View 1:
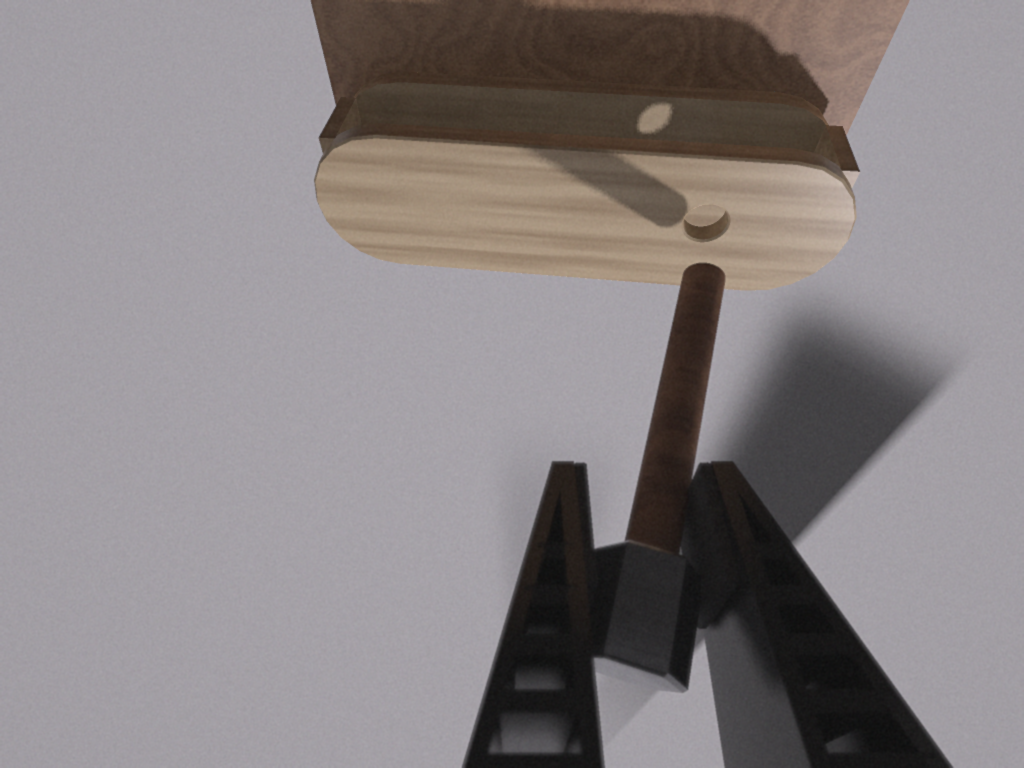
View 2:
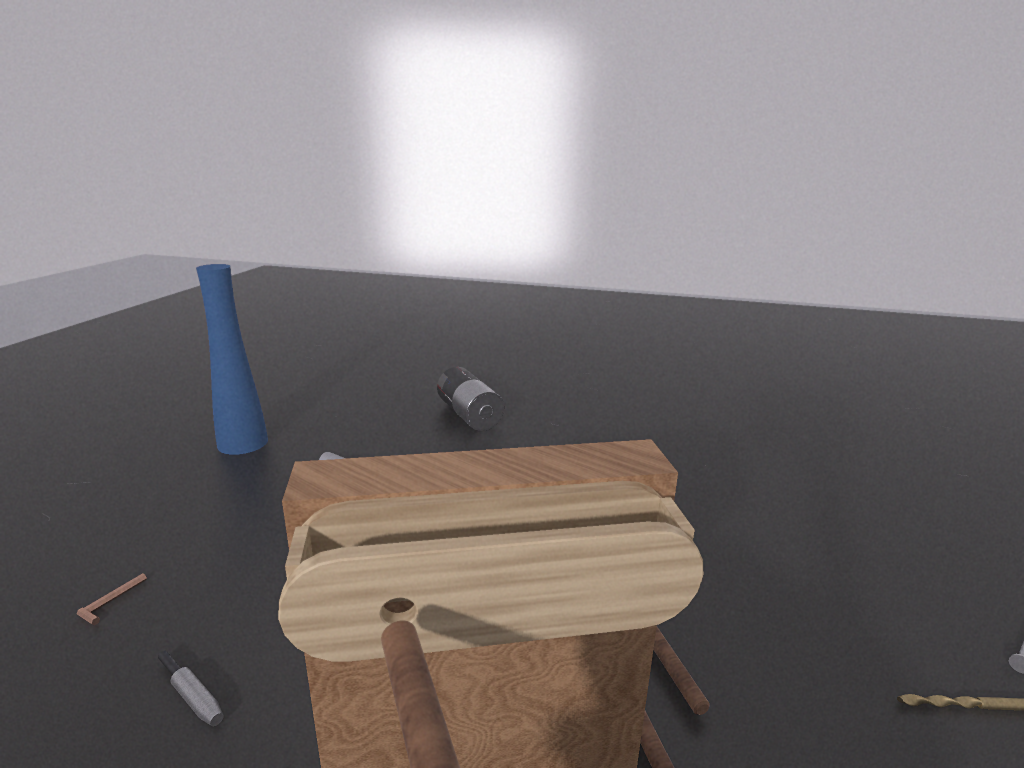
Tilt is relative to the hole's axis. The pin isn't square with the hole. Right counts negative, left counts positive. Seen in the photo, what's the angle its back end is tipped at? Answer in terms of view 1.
12°
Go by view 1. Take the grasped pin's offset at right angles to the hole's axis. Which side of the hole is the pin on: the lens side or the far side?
the far side
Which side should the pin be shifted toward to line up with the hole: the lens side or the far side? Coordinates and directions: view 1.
the lens side
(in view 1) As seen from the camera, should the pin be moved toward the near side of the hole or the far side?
near
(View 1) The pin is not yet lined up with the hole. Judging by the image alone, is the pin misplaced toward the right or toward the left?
Toward the left
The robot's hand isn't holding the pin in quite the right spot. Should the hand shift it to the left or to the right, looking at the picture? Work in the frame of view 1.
It should shift it to the right.
